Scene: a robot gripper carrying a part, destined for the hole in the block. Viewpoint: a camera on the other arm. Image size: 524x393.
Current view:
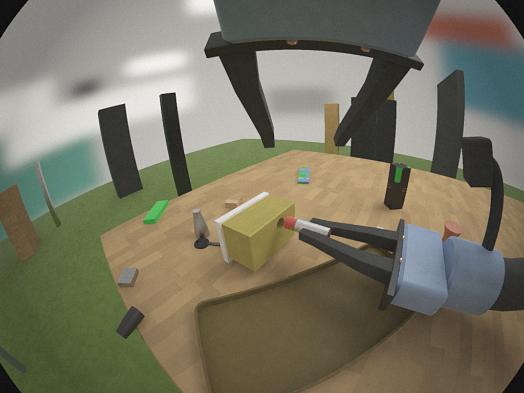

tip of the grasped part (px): (286, 221)
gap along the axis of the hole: 7 mm
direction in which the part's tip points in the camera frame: [-0.78, -0.22, 0.59]
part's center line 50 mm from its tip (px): (328, 235)

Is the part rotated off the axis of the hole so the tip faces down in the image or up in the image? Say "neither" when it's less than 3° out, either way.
neither
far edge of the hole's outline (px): (283, 224)
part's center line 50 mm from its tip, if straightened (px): (328, 235)
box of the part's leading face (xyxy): [283, 215, 290, 228]
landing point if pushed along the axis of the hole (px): (281, 220)
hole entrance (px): (280, 223)
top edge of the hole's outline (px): (282, 217)
